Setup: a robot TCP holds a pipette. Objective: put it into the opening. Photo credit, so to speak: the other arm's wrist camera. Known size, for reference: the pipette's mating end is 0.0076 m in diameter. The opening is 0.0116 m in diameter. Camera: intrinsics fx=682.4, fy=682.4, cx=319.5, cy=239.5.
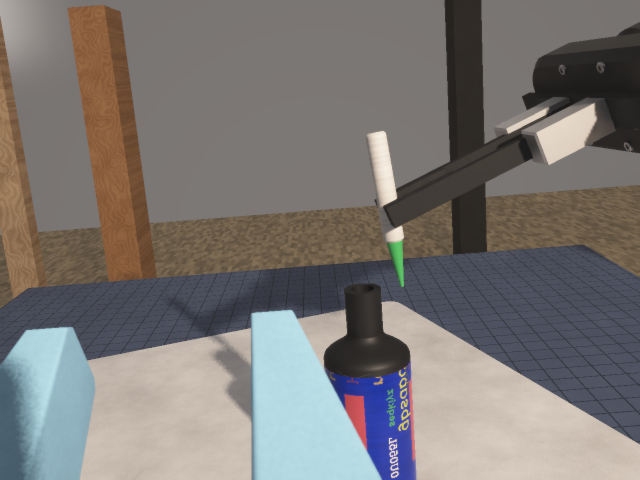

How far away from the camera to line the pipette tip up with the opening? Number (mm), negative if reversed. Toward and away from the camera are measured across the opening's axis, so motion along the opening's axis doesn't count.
+18.2
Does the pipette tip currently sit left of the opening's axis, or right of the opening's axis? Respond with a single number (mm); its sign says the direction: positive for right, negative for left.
+19.2
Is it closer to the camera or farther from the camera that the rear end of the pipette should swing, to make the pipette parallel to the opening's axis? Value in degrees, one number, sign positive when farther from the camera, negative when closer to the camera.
-3.3
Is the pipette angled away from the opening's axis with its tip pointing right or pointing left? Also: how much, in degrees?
right, 6.7°
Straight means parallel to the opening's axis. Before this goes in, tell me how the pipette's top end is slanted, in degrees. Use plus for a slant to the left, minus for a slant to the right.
+6.7°
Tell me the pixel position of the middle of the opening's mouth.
x=362, y=288
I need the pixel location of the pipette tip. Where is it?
x=402, y=286
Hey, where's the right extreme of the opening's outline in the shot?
x=374, y=288
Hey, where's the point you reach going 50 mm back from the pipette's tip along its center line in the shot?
x=383, y=181
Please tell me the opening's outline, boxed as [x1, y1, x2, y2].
[350, 285, 373, 292]
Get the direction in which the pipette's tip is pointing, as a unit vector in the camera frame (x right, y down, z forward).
[0.19, 0.97, 0.16]
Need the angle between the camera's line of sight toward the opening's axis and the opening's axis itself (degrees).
72.7°
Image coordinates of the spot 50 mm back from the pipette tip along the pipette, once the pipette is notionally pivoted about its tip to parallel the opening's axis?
x=396, y=180
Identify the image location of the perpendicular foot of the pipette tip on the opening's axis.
x=361, y=277
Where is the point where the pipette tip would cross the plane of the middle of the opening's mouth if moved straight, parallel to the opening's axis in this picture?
x=402, y=298
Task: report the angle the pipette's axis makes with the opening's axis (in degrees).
7.5°
